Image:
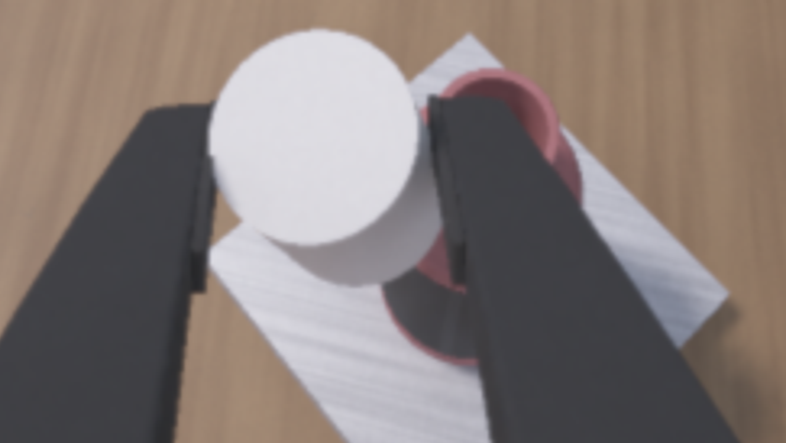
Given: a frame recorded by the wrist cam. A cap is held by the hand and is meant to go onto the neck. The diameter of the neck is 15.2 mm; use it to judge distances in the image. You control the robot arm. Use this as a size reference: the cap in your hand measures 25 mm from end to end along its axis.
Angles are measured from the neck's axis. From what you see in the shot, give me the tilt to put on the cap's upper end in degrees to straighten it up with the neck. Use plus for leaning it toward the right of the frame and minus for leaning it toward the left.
9°
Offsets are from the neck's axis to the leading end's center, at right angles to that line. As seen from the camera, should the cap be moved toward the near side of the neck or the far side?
far
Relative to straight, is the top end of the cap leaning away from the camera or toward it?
It leans 9 degrees toward the camera.
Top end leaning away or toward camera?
toward
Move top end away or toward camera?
away
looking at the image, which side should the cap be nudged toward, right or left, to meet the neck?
right
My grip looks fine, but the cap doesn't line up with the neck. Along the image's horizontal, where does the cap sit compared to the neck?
To the left of it.
